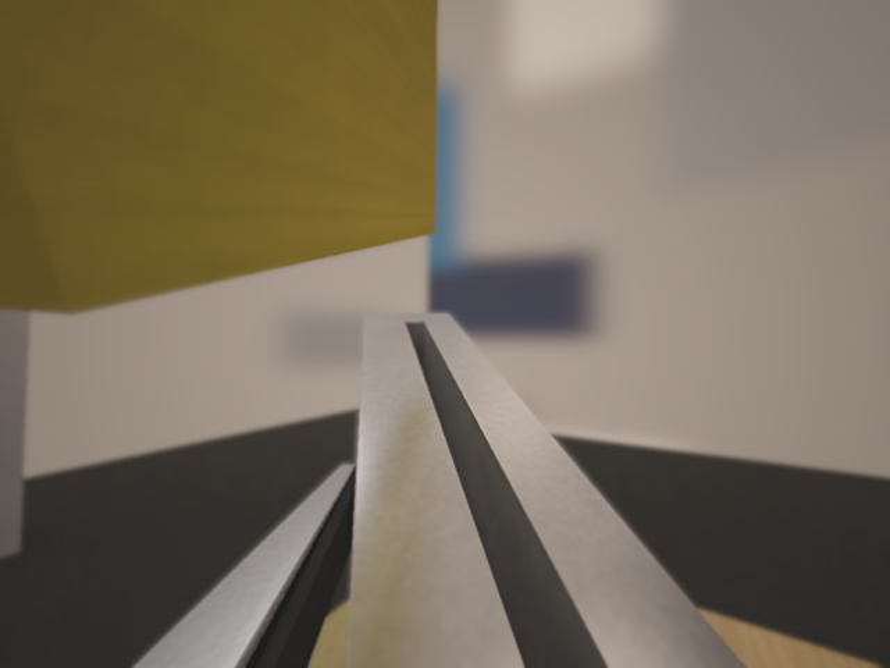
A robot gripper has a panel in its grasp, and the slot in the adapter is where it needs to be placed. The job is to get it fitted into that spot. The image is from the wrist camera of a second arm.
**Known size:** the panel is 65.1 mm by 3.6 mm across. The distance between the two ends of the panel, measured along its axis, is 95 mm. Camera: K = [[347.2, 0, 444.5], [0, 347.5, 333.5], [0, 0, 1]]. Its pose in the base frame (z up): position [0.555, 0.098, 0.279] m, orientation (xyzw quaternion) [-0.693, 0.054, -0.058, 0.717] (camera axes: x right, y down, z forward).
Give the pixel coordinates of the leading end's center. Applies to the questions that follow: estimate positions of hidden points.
[368, 245]
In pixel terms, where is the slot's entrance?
[443, 388]
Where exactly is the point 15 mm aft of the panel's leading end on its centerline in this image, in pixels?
[362, 104]
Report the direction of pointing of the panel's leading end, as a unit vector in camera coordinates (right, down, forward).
[-0.02, 0.95, 0.32]
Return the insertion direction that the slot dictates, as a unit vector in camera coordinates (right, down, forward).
[-0.05, 0.95, 0.31]
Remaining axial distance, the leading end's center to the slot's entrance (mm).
18.6 mm
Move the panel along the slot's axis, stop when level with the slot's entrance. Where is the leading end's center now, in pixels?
[371, 381]
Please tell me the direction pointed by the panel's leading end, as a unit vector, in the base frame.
[0.04, 0.35, -0.94]
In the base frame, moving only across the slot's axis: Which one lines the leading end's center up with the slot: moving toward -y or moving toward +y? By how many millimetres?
-y, 2.5 mm
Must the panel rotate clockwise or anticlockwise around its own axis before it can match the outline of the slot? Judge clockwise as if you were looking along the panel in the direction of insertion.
Anticlockwise
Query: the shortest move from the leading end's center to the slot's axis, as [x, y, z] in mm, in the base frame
[9.8, -2.5, -0.8]
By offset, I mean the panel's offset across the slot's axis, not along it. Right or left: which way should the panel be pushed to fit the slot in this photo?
It should be pushed to the right.
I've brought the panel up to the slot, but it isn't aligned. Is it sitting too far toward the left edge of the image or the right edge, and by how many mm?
The left edge, 9.9 mm
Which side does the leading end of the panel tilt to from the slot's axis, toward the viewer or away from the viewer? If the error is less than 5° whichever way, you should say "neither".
neither
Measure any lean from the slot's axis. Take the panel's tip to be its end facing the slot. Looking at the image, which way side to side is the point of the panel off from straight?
Right
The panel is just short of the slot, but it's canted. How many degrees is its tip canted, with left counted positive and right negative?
-2°
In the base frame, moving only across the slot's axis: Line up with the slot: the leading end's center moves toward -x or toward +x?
+x
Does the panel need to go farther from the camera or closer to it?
Closer to the camera, by 2.1 mm.
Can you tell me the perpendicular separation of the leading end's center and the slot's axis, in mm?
10.2 mm
